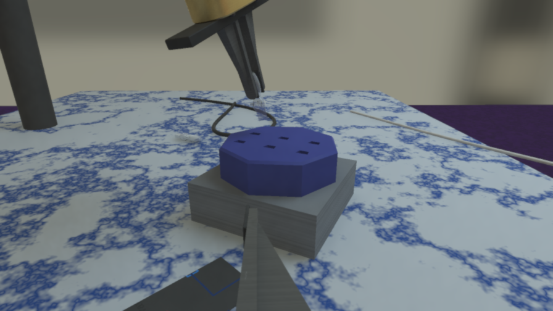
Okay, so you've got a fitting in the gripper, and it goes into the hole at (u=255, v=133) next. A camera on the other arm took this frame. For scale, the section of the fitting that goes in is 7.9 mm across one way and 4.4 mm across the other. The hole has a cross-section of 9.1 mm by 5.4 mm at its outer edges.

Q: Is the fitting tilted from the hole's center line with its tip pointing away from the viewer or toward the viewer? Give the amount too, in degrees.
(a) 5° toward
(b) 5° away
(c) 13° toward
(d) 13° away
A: d
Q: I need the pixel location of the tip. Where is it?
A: (263, 119)
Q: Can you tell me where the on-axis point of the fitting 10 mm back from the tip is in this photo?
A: (260, 108)
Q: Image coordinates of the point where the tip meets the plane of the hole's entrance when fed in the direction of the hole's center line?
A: (263, 131)
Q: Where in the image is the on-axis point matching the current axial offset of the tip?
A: (255, 120)
